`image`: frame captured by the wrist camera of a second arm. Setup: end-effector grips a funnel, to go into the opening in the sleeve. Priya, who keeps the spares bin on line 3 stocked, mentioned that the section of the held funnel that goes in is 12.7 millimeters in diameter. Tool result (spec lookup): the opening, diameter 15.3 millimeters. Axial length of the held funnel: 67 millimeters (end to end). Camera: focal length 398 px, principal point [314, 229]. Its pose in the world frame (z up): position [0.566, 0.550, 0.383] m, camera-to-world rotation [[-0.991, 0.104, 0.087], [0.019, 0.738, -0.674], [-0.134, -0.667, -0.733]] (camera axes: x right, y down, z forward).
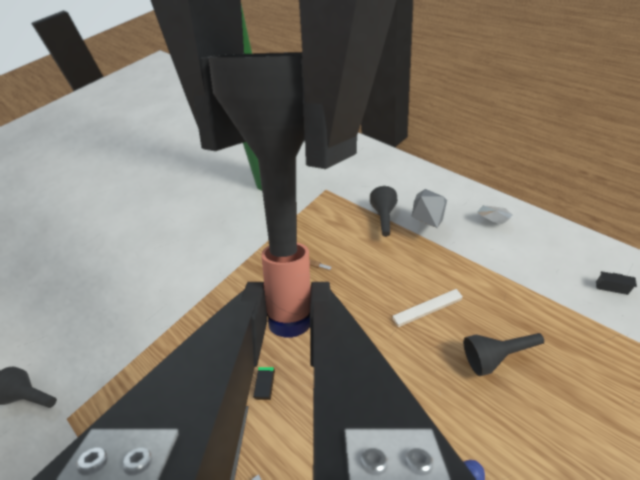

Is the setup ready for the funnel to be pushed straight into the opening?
Yes. It's lined up and straight, so guide it straight in.
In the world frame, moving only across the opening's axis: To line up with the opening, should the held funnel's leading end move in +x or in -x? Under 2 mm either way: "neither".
neither
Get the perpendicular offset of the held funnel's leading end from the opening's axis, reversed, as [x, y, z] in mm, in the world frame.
[-0.4, -0.7, -0.3]
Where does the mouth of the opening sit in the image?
[285, 252]
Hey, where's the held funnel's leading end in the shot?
[283, 250]
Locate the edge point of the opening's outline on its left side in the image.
[264, 253]
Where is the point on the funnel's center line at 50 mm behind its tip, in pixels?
[273, 111]
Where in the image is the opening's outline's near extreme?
[285, 262]
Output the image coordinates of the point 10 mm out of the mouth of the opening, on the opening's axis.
[283, 228]
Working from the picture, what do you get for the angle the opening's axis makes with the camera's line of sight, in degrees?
61°
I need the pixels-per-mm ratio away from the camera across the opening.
1.3
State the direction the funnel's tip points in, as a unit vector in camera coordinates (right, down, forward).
[0.03, 0.90, 0.43]
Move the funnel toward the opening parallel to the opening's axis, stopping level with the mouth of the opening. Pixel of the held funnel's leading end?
[283, 253]
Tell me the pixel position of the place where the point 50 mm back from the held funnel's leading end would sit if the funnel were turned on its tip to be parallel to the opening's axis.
[273, 111]
